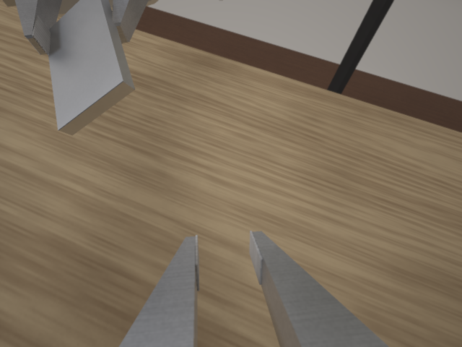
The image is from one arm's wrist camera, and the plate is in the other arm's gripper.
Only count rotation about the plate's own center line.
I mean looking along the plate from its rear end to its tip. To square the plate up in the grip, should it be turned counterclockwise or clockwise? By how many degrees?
Counterclockwise, 24 degrees

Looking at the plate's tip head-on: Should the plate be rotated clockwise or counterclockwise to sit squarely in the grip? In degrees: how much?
Clockwise, 24 degrees
